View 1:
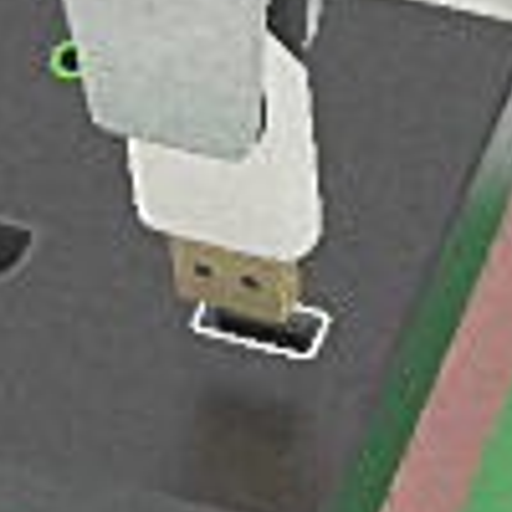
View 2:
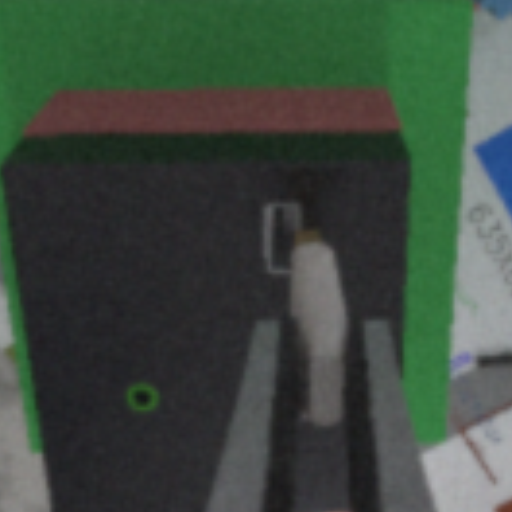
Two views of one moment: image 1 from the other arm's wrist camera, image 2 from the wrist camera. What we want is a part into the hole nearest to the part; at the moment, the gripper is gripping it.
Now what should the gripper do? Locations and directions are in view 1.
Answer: Tilt the part's back end 2° away from the camera, pivoting on its leading end. Move the part 2.0 mm right and 3.9 mm away from the camera. Then slide it straight in.
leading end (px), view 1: (239, 294)
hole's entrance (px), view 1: (260, 321)
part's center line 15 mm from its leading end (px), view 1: (227, 200)
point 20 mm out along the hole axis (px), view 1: (249, 194)
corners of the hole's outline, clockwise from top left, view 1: (214, 288), (325, 317), (308, 355), (195, 326)
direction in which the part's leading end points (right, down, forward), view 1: [0.02, 0.78, 0.63]
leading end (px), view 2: (307, 261)
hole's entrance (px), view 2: (283, 238)
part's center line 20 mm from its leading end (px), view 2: (315, 316)
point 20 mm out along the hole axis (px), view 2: (283, 288)
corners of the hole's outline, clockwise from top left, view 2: (268, 207), (296, 207), (297, 269), (270, 269)
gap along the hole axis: 9.5 mm
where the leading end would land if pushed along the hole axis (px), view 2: (306, 238)
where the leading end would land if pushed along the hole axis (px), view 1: (244, 353)
